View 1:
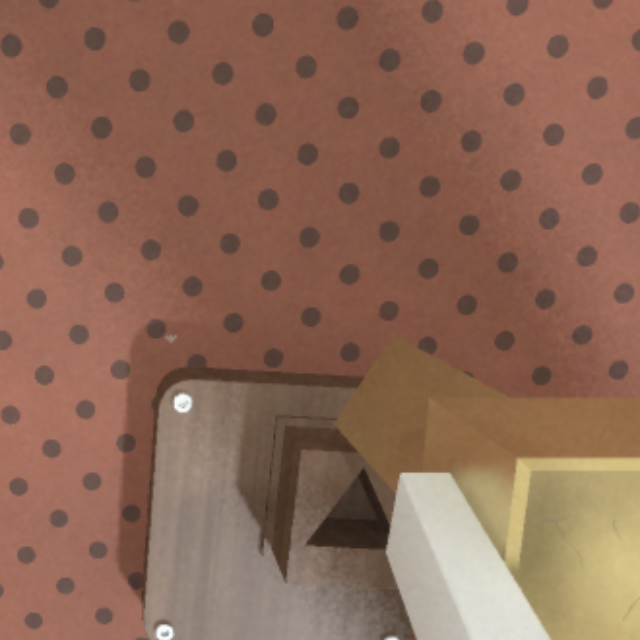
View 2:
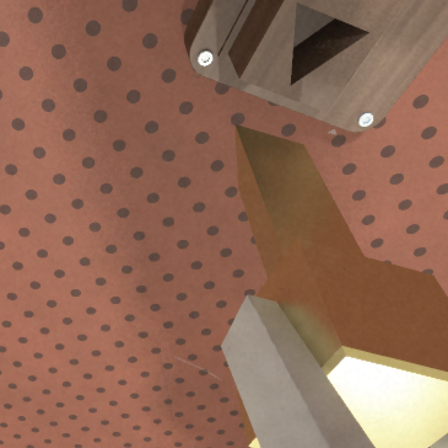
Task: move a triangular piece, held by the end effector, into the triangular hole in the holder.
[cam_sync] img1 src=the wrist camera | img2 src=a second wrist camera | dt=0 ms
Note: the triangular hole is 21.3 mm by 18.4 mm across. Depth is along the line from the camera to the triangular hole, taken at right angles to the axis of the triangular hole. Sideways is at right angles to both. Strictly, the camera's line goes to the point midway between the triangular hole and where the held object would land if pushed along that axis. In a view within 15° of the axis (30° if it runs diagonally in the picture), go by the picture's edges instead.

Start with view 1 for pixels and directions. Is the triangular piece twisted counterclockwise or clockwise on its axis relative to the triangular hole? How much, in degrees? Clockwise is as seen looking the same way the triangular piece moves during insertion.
Counterclockwise, 3°

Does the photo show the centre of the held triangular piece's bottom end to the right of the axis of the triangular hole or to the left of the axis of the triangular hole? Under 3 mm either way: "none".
none

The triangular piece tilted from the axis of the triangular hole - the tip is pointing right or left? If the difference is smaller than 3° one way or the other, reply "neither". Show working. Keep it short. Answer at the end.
Tip at (386, 393)
50 mm back along its center line: (484, 469)
If it were straight, that would be at (484, 469)
The difference has a component of 0.0 px right
At about 6.85 px/mm, that's 0.0 / 6.85 = 0.0 mm
Its back end leans asin(0.0 / 50) = 0° that way
So: neither

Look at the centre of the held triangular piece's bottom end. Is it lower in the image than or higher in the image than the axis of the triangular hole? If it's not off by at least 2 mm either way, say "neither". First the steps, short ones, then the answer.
Tip at (386, 393), triangular hole at (356, 521)
Gap along the axis ≈ 6.4 mm
Pushed straight in, it lands at (377, 386)
Its miss has a component of 135.2 px toward the top of the picture
Scale that way ≈ 4.56 px/mm
Offset = 135.2 / 4.56 = 29.6 mm
So: Higher

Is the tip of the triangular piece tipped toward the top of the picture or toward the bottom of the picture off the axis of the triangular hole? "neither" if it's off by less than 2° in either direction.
neither
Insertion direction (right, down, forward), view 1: [0.00, -0.27, 0.96]
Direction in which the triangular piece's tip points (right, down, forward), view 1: [0.00, -0.27, 0.96]
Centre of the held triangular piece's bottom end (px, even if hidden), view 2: (257, 151)
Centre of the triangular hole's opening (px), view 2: (318, 41)
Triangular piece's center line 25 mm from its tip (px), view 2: (277, 200)
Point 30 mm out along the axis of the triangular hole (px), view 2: (356, 89)
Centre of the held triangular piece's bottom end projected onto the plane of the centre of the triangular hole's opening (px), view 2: (253, 140)
